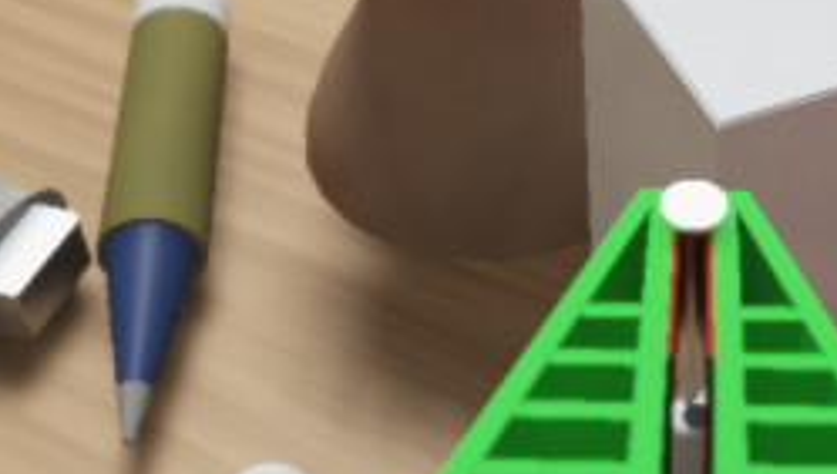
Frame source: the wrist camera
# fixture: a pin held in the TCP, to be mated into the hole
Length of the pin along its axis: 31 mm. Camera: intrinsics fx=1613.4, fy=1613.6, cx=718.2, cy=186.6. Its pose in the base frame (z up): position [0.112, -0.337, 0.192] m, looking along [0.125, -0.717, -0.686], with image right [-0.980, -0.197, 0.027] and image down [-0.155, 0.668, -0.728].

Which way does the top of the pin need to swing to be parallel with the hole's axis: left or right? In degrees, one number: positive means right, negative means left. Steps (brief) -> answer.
Bottom at [688, 409]
30 mm back along its center line: [693, 210]
If it were straight, that would be at [693, 203]
The difference has a component of 0.2 px right
At about 10.89 px/mm, that's 0.2 / 10.89 = 0.0 mm
Its top leans asin(0.0 / 30) = 0° that way
=> 0

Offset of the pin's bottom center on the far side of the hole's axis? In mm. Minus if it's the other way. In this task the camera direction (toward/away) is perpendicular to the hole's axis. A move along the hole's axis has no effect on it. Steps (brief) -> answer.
Bottom at [688, 409], hole at [698, 415]
Gap along the axis ≈ 0.2 mm
Pushed straight in, it lands at [688, 410]
Its miss has a component of 5.0 px to the far side
Scale that way ≈ 7.52 px/mm
Offset = 5.0 / 7.52 = 0.7 mm
=> 0.7

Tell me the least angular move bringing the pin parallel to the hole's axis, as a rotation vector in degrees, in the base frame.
[2, 0, 0]

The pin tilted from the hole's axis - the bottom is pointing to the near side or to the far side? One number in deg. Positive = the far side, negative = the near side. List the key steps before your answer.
If it were straight, the pin would be seen about 39° from end-on
It's seen about 37° from end-on
Its top leans 39 - 37 = 2° to the near side, so its bottom points to the far side
=> 2

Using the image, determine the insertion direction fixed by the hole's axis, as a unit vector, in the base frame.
[0.00, 0.00, -1.00]

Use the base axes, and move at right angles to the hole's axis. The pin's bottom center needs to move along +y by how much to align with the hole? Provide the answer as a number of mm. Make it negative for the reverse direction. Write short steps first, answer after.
Move right ≈ 1.0 mm, along [-0.98, -0.19, 0.00]
Move to the far side ≈ -0.7 mm, along [0.19, -0.98, 0.00]
y: 1.0 × -0.19 + -0.7 × -0.98 = 0.5 mm
=> 0.5

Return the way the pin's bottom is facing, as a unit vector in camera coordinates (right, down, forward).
[-0.03, 0.71, 0.71]

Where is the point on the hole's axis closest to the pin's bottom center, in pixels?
[698, 415]
